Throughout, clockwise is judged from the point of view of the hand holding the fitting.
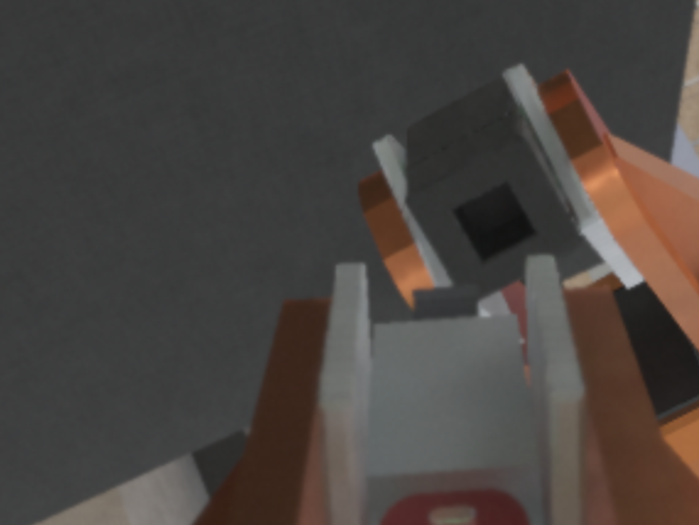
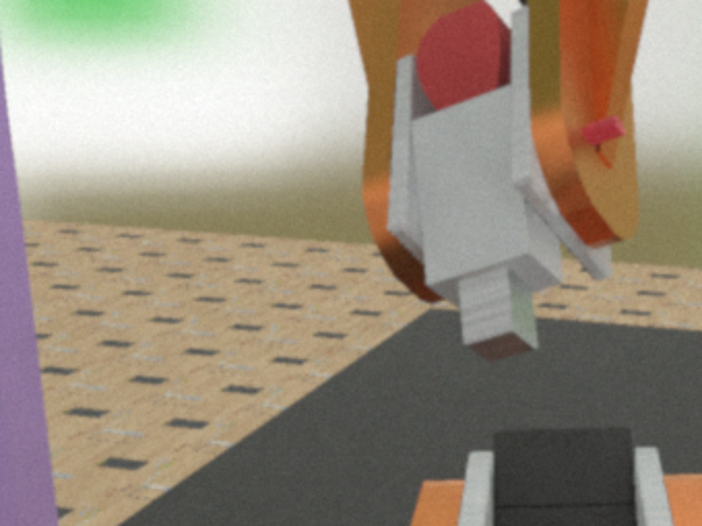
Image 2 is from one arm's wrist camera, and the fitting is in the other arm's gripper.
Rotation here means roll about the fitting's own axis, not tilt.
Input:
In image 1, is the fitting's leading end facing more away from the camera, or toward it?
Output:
Away
